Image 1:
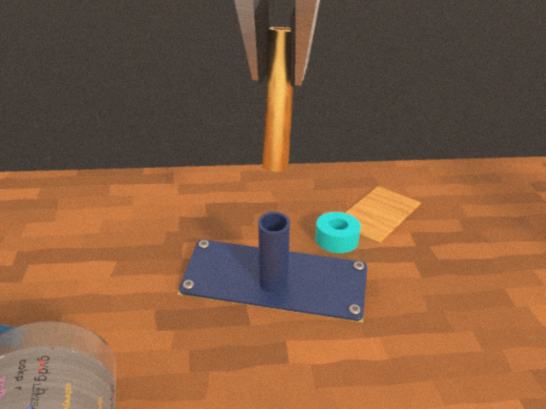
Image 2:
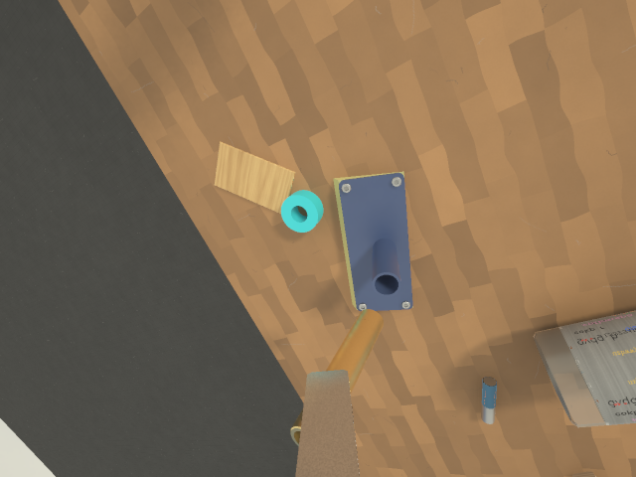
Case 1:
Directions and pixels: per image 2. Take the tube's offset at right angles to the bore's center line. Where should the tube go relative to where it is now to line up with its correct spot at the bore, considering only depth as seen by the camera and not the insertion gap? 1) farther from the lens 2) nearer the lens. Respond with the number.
2

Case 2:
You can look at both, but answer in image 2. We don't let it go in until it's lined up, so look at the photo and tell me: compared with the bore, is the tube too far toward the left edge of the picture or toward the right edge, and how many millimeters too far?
Toward the left edge, 9.0 mm

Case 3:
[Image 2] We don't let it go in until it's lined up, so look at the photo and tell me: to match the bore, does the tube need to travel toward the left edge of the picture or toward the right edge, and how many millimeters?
Toward the right edge, 9.0 mm

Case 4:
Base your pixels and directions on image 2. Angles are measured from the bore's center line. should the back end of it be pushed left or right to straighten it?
right

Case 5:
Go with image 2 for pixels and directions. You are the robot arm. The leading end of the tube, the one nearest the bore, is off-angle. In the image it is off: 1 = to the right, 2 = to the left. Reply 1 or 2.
1

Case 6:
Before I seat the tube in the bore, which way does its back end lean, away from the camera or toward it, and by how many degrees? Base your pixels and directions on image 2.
Away from the camera, by 2 degrees.

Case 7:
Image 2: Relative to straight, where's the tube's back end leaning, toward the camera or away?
It's leaning away from the camera.

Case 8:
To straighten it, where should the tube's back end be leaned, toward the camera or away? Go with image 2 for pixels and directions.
It should be leaned toward the camera.
